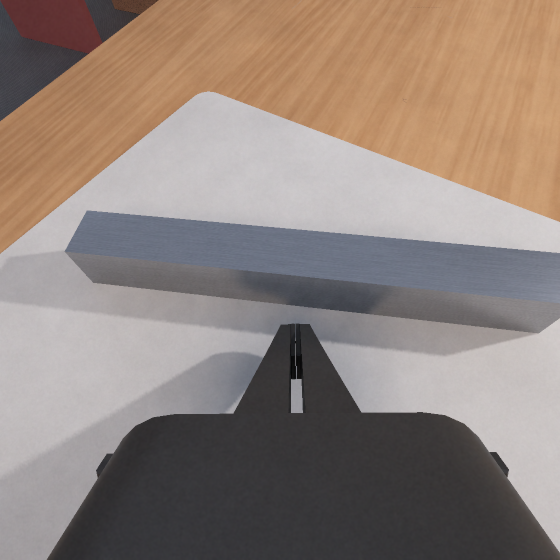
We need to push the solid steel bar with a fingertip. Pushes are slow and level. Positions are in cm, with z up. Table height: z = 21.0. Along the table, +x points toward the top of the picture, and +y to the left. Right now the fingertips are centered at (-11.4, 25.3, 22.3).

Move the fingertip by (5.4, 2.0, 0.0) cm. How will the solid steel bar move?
It slides, and turns clockwise by about 15° (seen from above).

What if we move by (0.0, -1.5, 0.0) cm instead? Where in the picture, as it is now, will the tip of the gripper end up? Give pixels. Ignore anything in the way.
(329, 333)
